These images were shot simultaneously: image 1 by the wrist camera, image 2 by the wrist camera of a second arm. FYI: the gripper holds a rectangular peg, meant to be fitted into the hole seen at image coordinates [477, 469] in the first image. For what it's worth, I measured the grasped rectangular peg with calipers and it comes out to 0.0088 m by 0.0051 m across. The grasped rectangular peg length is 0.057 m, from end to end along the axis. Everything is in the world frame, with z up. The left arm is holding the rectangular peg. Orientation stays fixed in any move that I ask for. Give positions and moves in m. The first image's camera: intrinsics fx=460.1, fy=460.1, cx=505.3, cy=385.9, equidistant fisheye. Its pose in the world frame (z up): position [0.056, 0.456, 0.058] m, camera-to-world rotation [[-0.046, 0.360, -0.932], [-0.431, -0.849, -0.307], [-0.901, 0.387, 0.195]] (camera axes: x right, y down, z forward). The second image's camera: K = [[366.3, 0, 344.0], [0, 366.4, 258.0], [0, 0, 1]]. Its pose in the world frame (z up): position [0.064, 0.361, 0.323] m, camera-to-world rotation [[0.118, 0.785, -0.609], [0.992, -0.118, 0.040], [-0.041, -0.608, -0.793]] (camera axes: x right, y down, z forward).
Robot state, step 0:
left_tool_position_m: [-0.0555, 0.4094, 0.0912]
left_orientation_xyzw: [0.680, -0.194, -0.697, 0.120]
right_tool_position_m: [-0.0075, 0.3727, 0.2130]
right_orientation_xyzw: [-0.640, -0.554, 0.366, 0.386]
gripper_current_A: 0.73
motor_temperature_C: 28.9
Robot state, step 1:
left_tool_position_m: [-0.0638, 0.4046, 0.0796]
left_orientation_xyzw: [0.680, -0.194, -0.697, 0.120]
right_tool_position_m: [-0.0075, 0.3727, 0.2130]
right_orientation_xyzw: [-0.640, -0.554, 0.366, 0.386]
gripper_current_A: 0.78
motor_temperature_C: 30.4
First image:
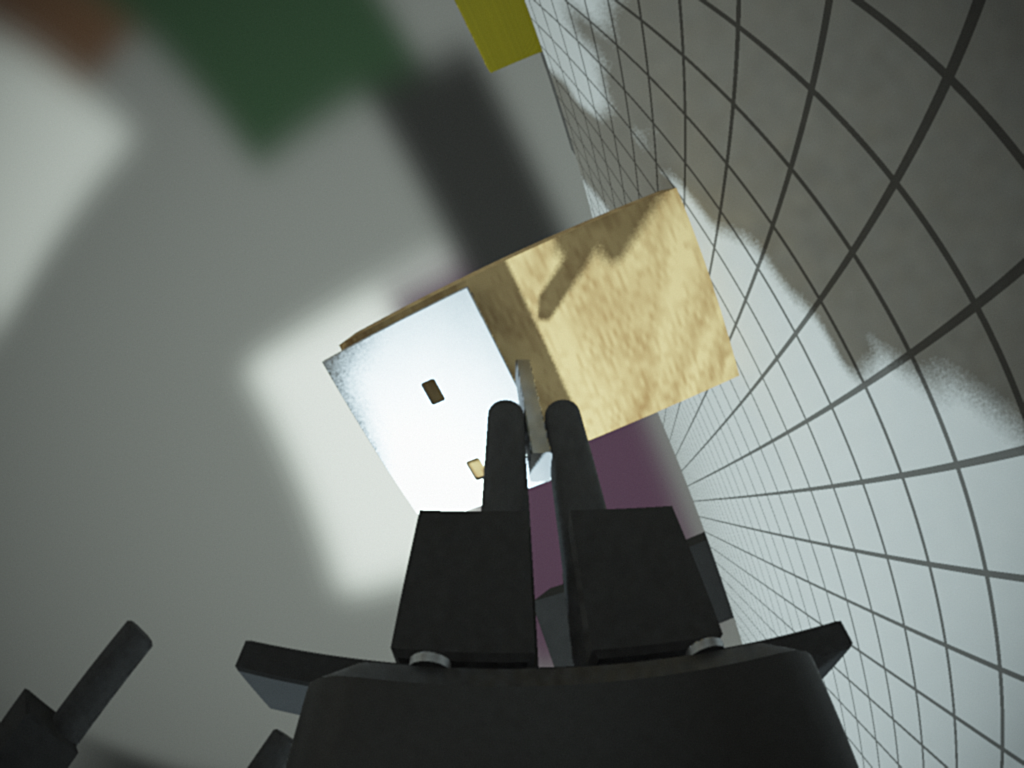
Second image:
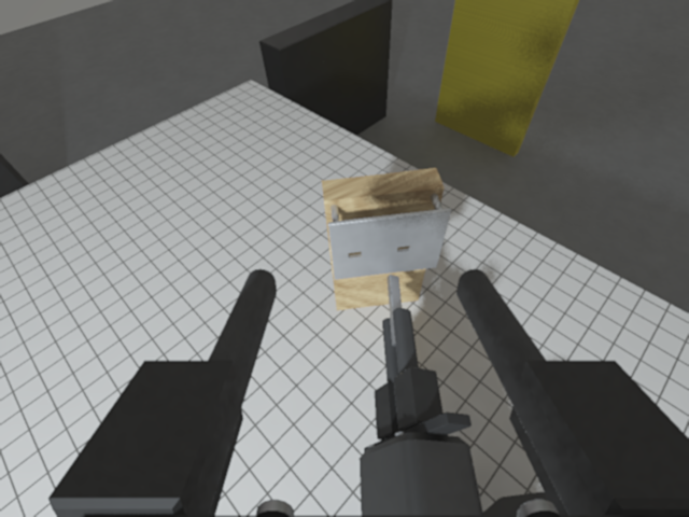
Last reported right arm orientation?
[-0.640, -0.554, 0.366, 0.386]
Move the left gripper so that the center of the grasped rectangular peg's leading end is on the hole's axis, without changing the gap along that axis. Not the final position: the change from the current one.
[0.0000, -0.0298, 0.0333]
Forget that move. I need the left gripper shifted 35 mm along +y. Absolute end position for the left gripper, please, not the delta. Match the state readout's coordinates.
[-0.0638, 0.4396, 0.0796]
